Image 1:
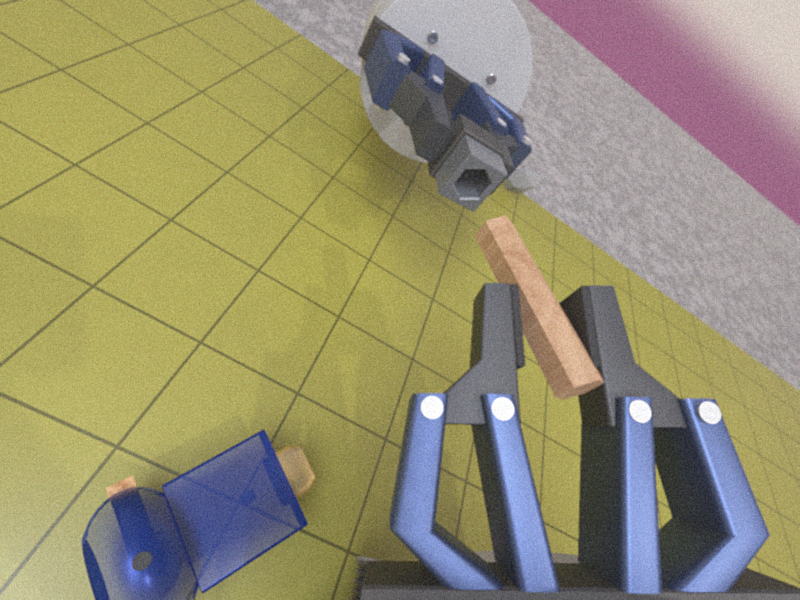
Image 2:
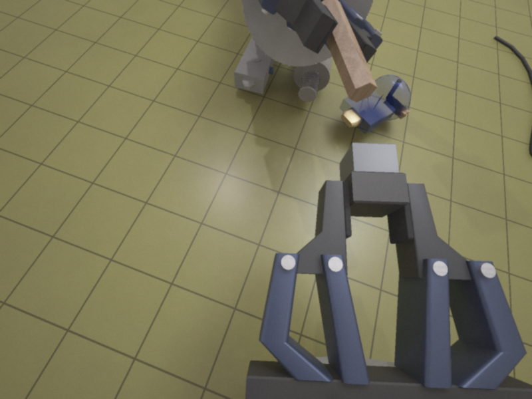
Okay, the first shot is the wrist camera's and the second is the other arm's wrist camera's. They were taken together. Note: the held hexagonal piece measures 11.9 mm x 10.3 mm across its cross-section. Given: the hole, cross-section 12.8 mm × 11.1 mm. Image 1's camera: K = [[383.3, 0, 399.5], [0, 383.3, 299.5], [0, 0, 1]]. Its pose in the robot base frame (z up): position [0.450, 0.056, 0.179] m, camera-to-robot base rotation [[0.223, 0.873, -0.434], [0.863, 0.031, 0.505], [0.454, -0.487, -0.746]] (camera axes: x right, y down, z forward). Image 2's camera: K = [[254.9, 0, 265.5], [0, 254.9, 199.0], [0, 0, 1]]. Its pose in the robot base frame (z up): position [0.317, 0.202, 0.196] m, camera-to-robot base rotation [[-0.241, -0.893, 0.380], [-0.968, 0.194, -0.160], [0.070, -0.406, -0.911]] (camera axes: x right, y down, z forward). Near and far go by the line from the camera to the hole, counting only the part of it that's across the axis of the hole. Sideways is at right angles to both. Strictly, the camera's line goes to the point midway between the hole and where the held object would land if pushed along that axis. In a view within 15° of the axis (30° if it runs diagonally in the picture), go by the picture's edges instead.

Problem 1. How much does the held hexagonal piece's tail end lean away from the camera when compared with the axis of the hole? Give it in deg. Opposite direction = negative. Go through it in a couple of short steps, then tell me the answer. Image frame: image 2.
Tip at x=363, y=93
30 mm back along its center line: x=340, y=40
If it were straight, that would be at x=358, y=39
The difference has a component of 5.8 px toward the camera
At about 1.82 px/mm, that's 5.8 / 1.82 = 3.2 mm
Its tail end leans asin(3.2 / 30) = 6° that way, so its tip points away from the camera
Answer: -6

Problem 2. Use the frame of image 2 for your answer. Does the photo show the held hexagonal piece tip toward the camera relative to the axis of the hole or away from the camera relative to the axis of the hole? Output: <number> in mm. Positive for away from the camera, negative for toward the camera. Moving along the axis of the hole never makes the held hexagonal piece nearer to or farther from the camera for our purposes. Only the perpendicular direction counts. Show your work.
Image 2: tip at x=363, y=93, hole at x=365, y=153
Image 1: tip at x=493, y=229, hole at x=472, y=184
Let g be the gap along the axis, d the offset away from image 2's camera, and s the offset to the right in image 2
s ≈ 1.3 mm
In image 2 it looks 25.6 mm out along the axis: 0.9 g - 0.44 d = 25.6
In image 1 it looks 2.4 mm across the axis (right is positive): -0.96 d - 0.27 s = 2.4
Solving: g = 27.0 mm, d = -2.9 mm
Answer: -2.9

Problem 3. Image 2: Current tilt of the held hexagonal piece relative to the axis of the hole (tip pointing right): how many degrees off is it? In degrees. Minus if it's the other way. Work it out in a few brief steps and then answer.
Tip at x=363, y=93
30 mm back along its center line: x=340, y=40
If it were straight, that would be at x=358, y=39
The difference has a component of 17.6 px left
At about 2.37 px/mm, that's 17.6 / 2.37 = 7.4 mm
Its tail end leans asin(7.4 / 30) = 14° that way, so its tip points right
Answer: 14

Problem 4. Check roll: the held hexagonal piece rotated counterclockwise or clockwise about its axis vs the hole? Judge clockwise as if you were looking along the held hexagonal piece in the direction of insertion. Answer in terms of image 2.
Counterclockwise

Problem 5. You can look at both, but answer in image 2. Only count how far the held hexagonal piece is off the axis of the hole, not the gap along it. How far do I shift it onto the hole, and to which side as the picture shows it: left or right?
1.3 mm to the left

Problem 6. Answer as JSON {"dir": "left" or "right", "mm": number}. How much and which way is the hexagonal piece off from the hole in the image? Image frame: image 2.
{"dir": "right", "mm": 1.3}
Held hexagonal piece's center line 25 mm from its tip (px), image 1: x=531, y=299
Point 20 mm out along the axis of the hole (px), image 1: x=482, y=221
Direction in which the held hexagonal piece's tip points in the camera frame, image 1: [-0.27, -0.82, 0.51]
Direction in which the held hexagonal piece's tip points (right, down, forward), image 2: [0.23, 0.93, -0.29]
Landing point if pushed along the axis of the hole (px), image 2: x=368, y=150
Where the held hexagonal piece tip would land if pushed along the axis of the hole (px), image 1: x=478, y=177

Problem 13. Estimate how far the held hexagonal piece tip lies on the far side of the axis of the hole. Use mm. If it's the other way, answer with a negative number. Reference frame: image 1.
-2.0

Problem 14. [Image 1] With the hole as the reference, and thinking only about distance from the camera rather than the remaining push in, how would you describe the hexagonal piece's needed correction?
Further from the camera

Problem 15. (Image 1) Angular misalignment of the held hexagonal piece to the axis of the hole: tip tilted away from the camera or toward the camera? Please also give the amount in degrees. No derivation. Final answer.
12° toward

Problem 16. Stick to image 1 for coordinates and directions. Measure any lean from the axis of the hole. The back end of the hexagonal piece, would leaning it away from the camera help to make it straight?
No
